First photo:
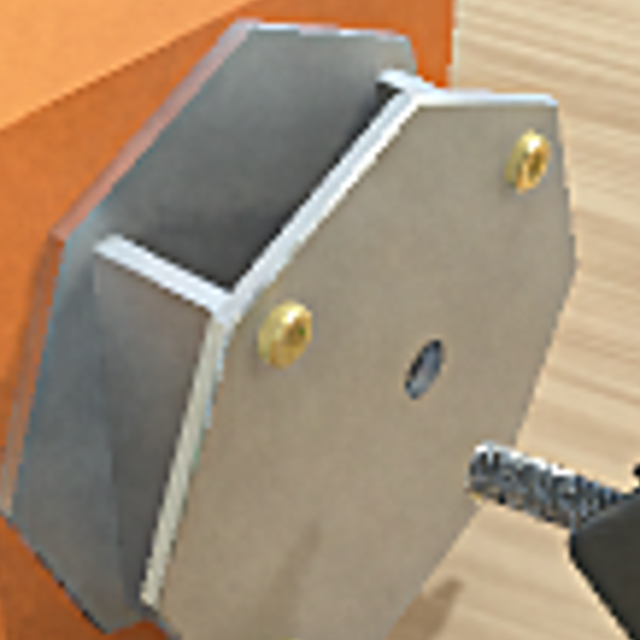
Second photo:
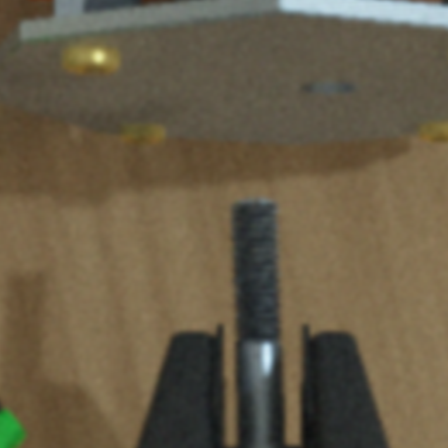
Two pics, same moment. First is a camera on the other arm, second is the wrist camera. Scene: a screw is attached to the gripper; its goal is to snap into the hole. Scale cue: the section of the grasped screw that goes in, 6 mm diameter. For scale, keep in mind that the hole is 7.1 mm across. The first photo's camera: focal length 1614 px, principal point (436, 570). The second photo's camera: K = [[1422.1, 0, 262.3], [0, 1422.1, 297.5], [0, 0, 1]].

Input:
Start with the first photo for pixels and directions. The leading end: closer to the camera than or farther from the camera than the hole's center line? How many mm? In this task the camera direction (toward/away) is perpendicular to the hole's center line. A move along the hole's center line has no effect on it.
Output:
Closer, 6.2 mm
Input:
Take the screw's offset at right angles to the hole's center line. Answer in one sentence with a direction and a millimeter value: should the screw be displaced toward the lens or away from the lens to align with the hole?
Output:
It should be displaced 6.2 mm away from the lens.
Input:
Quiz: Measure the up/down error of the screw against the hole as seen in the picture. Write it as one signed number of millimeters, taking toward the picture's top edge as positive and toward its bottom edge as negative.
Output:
-6.5 mm
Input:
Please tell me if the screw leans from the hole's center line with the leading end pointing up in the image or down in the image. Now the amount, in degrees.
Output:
Down, 6°
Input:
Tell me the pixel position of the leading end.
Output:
(480, 466)
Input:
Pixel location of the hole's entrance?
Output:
(425, 369)
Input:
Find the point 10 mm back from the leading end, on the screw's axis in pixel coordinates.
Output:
(563, 498)
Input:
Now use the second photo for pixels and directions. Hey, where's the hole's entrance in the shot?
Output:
(329, 88)
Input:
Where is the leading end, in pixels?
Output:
(254, 203)
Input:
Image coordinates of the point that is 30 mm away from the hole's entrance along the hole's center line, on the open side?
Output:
(330, 339)
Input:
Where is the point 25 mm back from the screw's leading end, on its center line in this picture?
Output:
(260, 413)
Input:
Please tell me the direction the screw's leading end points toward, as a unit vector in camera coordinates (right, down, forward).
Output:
[-0.03, -0.99, 0.17]
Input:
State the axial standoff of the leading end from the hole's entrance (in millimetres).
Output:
13.8 mm
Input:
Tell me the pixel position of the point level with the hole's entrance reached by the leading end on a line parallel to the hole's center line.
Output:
(254, 89)
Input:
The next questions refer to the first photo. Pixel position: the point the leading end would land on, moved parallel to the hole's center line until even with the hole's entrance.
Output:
(375, 411)
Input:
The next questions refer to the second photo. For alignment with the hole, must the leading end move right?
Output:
Yes
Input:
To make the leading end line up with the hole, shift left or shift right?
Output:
Right
